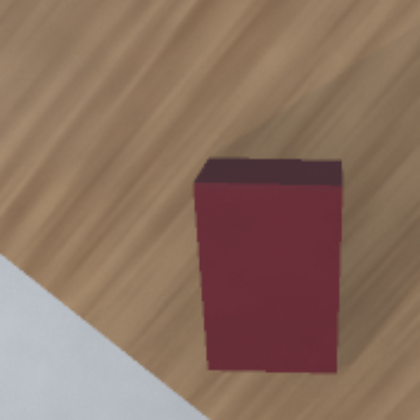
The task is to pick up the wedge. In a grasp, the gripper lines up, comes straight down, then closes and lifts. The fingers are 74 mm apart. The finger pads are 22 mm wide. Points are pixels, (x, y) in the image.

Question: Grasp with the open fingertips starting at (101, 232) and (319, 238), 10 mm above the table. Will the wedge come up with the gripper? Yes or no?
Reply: No
